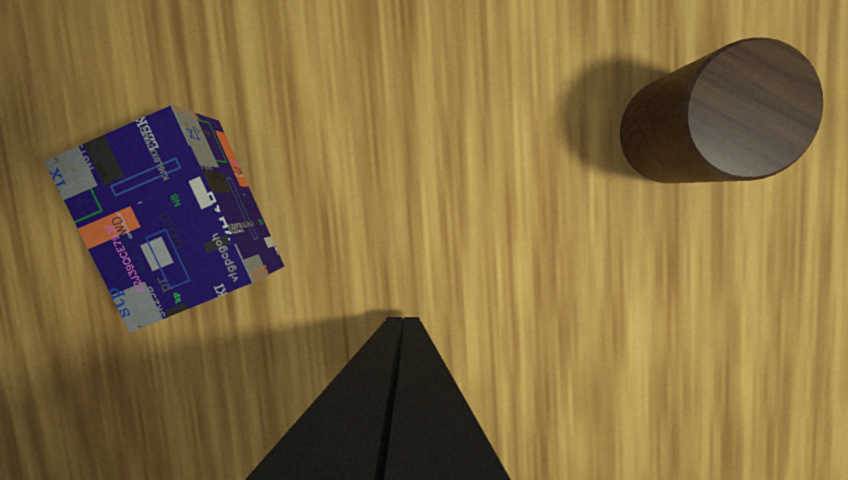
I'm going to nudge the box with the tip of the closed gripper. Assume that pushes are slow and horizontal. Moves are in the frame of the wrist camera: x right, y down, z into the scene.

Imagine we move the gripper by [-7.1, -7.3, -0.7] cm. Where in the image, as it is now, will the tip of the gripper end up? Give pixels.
[206, 131]

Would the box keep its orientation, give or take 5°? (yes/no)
no
